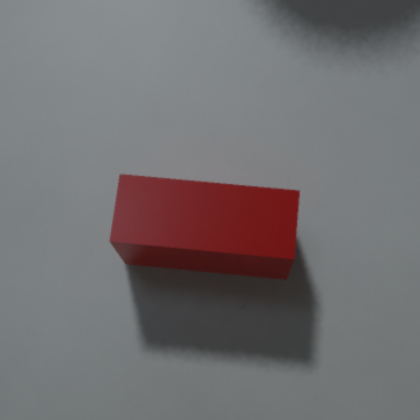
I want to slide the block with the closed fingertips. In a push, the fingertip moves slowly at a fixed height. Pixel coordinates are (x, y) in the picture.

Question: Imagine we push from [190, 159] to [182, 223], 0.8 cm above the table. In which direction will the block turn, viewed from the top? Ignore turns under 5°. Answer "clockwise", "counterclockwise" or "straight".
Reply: counterclockwise
